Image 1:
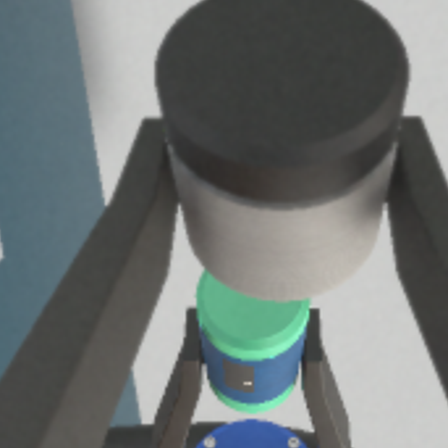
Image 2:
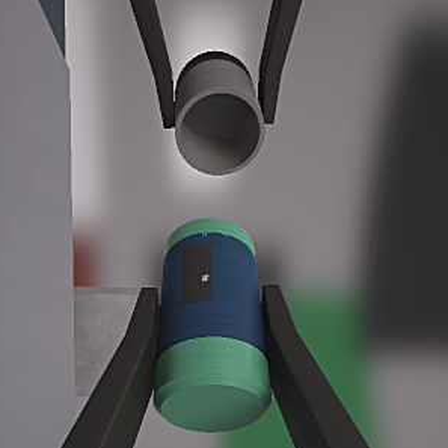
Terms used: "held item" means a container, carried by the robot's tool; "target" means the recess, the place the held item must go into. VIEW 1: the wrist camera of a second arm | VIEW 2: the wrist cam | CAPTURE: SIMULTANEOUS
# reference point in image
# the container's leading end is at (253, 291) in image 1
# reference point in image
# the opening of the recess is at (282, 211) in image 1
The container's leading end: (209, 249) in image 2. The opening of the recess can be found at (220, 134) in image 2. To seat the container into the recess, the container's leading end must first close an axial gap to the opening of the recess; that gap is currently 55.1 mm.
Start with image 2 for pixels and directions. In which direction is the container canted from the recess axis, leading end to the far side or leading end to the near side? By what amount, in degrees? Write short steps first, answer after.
Leading end at (209, 249)
50 mm back along its center line: (212, 383)
If it were straight, that would be at (219, 380)
The difference has a component of 2.8 px to the far side
At about 2.14 px/mm, that's 2.8 / 2.14 = 1.3 mm
Its back end leans asin(1.3 / 50) = 1° that way, so its leading end points to the near side
Answer: near side, 1°
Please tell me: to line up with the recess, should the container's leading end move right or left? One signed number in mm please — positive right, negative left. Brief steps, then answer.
Leading end at (209, 249), recess at (220, 134)
Gap along the axis ≈ 55.1 mm
Pushed straight in, it lands at (202, 162)
Its miss has a component of 20.7 px left
Scale that way ≈ 2.48 px/mm
Offset = 20.7 / 2.48 = 8.3 mm
Answer: 8.3
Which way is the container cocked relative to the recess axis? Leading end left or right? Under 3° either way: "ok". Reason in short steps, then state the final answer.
Leading end at (209, 249)
50 mm back along its center line: (212, 383)
If it were straight, that would be at (219, 380)
The difference has a component of 8.2 px left
At about 3.95 px/mm, that's 8.2 / 3.95 = 2.1 mm
Its back end leans asin(2.1 / 50) = 2° that way, so its leading end points right
Answer: ok
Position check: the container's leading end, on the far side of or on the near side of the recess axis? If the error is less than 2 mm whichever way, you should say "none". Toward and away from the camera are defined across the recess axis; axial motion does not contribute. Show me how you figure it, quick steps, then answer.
Image 2: leading end at (209, 249), recess at (220, 134)
Image 1: leading end at (253, 291), recess at (282, 211)
Let g be the gap along the axis, d the offset away from image 2's camera, and s the offset to the right in image 2
s ≈ -8.3 mm
In image 2 it looks 33.7 mm out along the axis: 0.45 g + 0.89 d + 0.05 s = 33.7
In image 1 it looks 19.9 mm out along the axis: 0.54 g - 0.84 d + 0.07 s = 19.9
Solving: g = 54.6 mm, d = 10.7 mm
Answer: far side
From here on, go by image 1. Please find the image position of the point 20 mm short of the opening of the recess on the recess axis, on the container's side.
(282, 264)
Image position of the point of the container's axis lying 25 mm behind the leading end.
(252, 329)
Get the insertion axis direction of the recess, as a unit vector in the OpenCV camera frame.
[0.00, -0.57, -0.82]
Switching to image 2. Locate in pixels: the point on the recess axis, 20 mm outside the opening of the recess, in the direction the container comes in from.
(223, 161)
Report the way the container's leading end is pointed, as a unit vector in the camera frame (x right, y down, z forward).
[-0.01, -0.77, 0.64]
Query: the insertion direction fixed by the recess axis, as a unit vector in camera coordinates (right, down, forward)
[-0.05, -0.75, 0.66]
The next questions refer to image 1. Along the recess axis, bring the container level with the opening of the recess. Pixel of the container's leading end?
(243, 161)
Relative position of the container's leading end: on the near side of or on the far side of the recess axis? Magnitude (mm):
far side, 11.7 mm
